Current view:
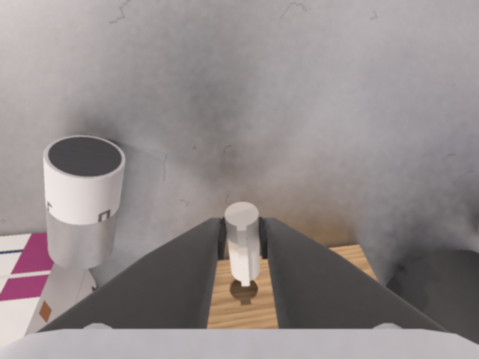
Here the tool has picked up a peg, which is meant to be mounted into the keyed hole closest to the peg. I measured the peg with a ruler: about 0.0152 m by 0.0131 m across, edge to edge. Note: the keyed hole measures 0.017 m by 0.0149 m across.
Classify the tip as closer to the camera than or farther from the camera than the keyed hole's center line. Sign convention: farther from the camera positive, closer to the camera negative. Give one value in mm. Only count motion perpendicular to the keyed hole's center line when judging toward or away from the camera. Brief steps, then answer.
Tip at (245, 269), keyed hole at (243, 287)
Gap along the axis ≈ 24.4 mm
Pushed straight in, it lands at (246, 297)
Its miss has a component of 10.3 px closer to the camera
Scale that way ≈ 1.77 px/mm
Offset = 10.3 / 1.77 = 5.8 mm
Final answer: -5.8
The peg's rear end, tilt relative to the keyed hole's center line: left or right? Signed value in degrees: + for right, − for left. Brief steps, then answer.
Tip at (245, 269)
30 mm back along its center line: (242, 224)
If it were straight, that would be at (244, 224)
The difference has a component of 1.9 px left
At about 2.51 px/mm, that's 1.9 / 2.51 = 0.8 mm
Its rear end leans asin(0.8 / 30) = 2° that way, so its tip points right
Final answer: -2
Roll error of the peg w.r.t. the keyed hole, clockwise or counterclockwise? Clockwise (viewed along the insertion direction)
clockwise
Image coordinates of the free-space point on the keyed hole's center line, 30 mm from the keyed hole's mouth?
(242, 251)
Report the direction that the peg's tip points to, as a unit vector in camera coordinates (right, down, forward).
[0.05, 0.77, 0.64]
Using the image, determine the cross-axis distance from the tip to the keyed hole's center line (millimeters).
5.9
